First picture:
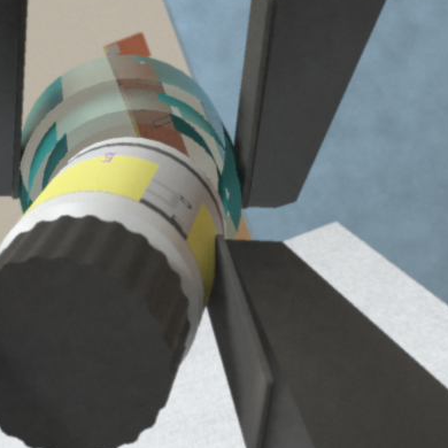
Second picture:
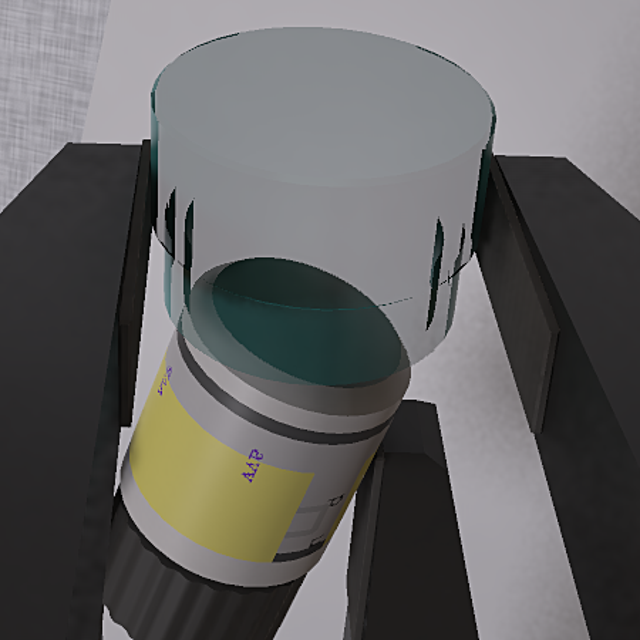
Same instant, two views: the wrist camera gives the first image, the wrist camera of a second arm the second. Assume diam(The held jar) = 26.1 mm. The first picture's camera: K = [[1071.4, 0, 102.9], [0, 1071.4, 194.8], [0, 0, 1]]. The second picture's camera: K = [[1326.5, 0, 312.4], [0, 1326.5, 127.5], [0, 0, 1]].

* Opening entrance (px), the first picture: [135, 211]
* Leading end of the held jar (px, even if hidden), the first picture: [137, 219]
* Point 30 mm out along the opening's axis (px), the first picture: [157, 310]
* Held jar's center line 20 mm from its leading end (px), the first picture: [105, 278]
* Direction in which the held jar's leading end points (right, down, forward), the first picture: [0.23, -0.35, 0.91]
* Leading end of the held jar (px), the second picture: [307, 319]
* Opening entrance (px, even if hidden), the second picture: [309, 292]
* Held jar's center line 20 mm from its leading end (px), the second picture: [247, 453]
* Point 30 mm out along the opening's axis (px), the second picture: [294, 500]
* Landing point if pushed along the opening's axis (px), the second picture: [309, 293]
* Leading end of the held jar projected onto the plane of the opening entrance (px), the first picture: [135, 210]
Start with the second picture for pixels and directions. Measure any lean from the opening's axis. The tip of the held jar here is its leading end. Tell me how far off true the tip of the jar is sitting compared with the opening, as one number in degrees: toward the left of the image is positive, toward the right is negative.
-17°
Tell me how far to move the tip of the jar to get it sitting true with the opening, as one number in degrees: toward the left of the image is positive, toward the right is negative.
17°
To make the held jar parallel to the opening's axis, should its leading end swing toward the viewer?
Yes
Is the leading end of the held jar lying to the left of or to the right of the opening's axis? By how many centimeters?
0.0 cm
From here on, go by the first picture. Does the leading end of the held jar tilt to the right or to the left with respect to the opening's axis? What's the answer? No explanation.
Right
